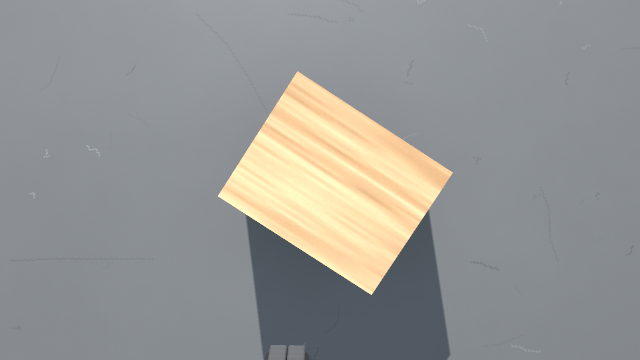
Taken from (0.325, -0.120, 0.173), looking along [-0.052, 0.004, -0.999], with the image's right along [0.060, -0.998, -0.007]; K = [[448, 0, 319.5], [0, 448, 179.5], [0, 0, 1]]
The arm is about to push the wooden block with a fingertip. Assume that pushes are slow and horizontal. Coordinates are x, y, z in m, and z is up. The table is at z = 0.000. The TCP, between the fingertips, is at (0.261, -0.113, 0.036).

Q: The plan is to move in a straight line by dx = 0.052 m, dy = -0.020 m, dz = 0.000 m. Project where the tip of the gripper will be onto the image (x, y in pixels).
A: (363, 198)

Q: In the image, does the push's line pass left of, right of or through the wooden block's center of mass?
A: Right of it

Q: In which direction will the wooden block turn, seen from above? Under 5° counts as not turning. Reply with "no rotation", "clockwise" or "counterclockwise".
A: counterclockwise

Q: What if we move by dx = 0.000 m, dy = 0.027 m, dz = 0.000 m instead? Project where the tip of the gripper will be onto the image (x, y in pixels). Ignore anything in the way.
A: (202, 352)

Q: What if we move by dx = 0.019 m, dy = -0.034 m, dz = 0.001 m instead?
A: (402, 307)
